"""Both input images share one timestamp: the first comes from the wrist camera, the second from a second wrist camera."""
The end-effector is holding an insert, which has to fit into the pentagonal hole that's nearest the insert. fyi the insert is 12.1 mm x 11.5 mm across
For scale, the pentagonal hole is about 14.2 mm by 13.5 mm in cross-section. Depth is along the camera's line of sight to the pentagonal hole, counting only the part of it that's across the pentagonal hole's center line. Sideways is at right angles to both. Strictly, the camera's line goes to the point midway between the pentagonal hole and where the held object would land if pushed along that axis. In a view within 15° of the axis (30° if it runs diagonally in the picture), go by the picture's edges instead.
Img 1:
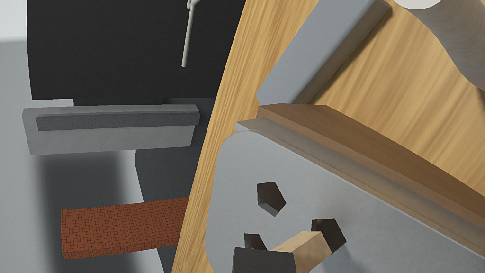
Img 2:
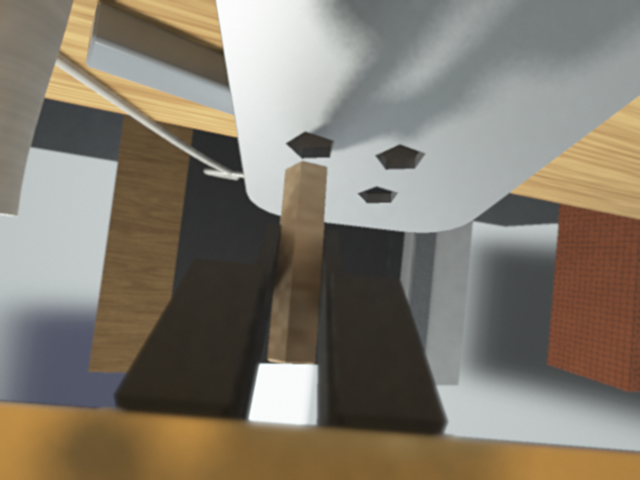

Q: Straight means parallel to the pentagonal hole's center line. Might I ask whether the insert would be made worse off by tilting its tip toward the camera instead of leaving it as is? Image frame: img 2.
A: Yes

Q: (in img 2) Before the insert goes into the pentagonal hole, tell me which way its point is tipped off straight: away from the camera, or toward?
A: Toward
